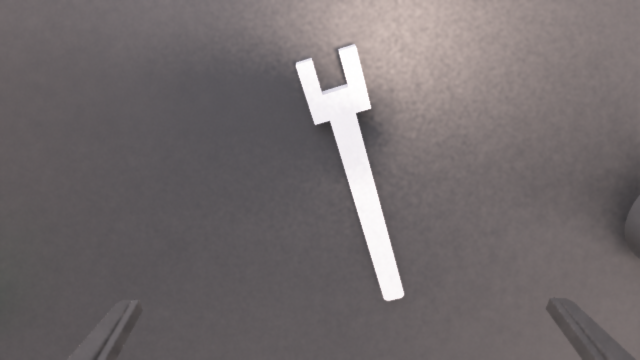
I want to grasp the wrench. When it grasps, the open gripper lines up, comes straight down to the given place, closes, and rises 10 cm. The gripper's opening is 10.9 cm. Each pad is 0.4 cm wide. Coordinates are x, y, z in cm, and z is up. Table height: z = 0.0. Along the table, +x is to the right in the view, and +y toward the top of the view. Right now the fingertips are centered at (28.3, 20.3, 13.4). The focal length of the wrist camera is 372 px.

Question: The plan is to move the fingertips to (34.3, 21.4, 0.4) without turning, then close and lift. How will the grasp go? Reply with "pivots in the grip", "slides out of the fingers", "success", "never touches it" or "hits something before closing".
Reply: hits something before closing
